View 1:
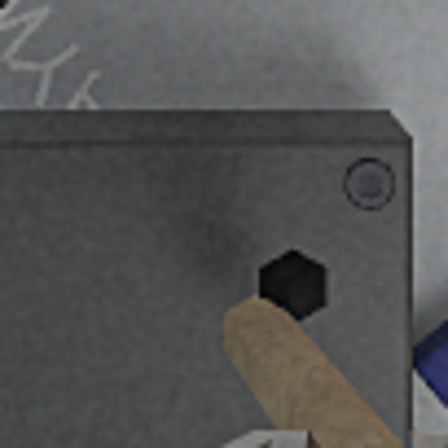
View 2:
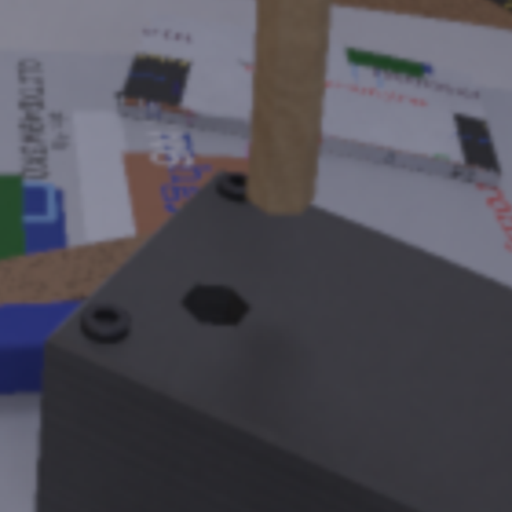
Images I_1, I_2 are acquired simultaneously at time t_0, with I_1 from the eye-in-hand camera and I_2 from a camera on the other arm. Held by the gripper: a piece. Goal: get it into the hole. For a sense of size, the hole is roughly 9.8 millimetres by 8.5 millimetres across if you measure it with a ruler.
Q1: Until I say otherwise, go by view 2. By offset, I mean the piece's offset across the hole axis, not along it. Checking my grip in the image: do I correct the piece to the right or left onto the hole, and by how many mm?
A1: Left, 5.3 mm

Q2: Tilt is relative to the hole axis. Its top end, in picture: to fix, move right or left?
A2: right

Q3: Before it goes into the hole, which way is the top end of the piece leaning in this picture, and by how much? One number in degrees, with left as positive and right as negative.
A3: 7°
